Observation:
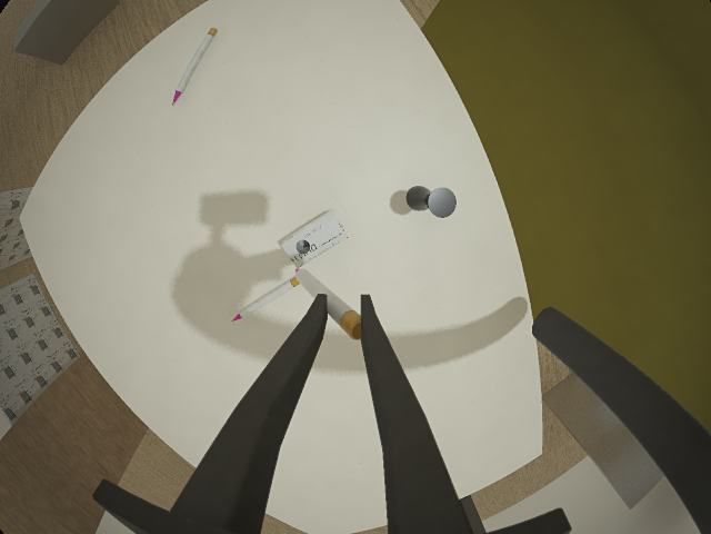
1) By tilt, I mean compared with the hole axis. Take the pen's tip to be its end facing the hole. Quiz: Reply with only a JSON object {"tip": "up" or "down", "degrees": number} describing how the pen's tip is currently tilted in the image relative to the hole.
{"tip": "down", "degrees": 2}
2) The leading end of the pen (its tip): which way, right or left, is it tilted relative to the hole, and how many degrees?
Left, 21°
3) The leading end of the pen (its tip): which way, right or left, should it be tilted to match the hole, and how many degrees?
Right, 21°
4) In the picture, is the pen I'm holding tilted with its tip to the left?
Yes
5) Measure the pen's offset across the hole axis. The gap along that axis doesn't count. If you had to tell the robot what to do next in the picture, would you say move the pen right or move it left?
I'd say move it left.
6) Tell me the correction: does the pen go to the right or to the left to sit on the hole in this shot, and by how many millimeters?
To the left, 2 millimeters
